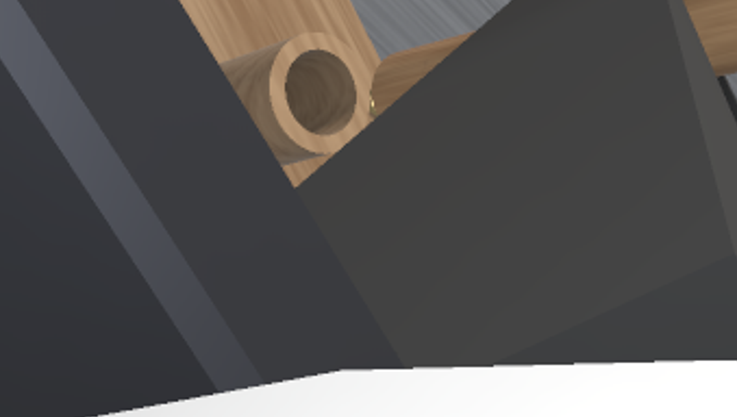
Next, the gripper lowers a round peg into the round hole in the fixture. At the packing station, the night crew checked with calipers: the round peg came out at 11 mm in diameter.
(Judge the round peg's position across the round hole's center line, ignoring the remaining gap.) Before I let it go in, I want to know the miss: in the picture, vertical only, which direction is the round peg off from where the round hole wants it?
Down
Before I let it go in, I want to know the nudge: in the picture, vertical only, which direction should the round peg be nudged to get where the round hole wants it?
Up
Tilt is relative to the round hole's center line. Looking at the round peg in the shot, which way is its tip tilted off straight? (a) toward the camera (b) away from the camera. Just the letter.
b
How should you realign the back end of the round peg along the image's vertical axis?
Tilt it up
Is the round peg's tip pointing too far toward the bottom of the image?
No
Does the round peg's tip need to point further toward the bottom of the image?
Yes
